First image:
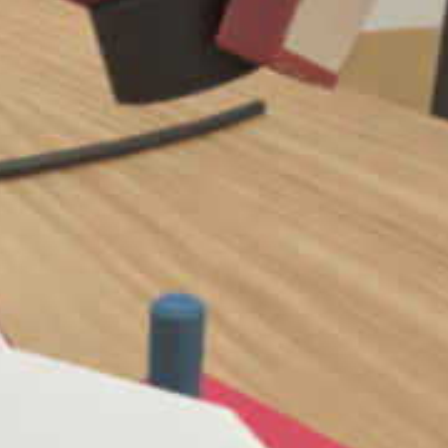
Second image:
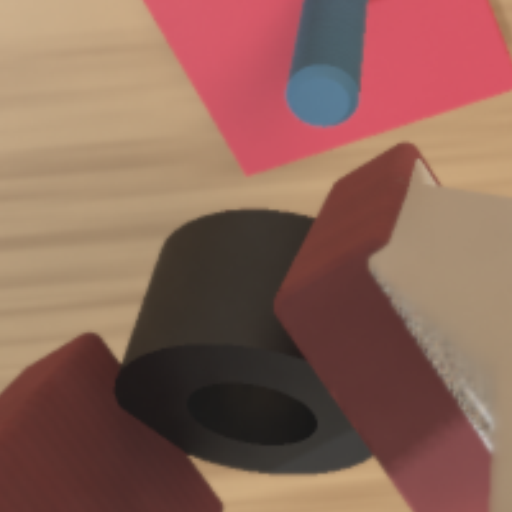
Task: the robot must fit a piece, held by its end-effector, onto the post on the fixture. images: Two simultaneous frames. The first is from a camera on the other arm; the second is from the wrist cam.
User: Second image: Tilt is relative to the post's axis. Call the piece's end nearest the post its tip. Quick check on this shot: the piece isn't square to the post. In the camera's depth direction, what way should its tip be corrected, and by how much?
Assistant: Away from the camera, 17°

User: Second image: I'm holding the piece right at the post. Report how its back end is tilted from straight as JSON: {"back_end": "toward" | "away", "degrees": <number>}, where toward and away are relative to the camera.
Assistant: {"back_end": "away", "degrees": 17}

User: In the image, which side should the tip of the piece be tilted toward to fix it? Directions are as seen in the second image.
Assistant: Left

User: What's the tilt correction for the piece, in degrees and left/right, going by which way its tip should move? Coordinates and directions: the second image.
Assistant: 5° left

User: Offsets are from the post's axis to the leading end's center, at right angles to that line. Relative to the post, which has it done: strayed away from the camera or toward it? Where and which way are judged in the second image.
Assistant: toward

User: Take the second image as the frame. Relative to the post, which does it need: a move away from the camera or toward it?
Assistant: away
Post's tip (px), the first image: [178, 300]
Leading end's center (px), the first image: [193, 78]
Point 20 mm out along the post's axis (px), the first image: [183, 187]
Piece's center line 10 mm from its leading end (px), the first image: [176, 14]
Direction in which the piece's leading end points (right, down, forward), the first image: [0.29, 0.89, 0.34]
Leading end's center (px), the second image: [285, 283]
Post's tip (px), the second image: [322, 101]
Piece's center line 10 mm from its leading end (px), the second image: [263, 370]
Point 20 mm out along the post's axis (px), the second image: [309, 192]
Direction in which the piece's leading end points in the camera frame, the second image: [0.08, -0.75, 0.66]
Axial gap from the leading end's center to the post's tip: 37 mm
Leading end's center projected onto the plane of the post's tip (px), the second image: [314, 93]
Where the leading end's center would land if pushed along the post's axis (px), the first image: [183, 297]
